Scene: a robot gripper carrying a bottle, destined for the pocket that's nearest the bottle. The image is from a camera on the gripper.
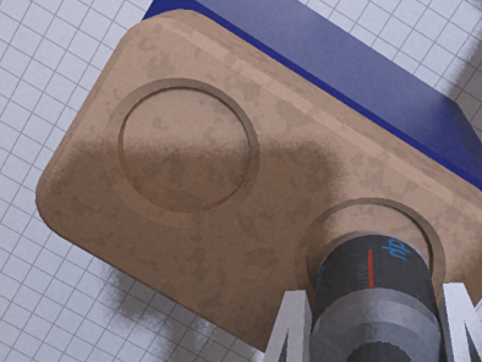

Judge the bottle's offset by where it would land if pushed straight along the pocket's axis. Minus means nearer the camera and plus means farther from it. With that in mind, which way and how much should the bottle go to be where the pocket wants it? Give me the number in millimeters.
-1 mm
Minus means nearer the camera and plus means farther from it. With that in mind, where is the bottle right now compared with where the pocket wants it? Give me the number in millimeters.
+1 mm
